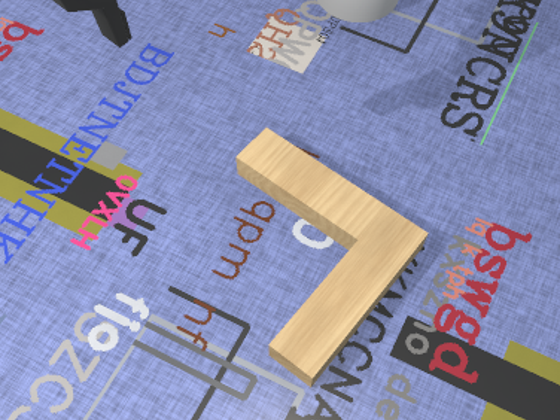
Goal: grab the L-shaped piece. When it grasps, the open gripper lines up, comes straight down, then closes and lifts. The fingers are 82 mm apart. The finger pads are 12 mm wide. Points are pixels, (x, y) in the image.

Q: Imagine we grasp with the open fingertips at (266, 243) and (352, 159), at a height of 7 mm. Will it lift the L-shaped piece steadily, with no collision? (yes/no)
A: yes
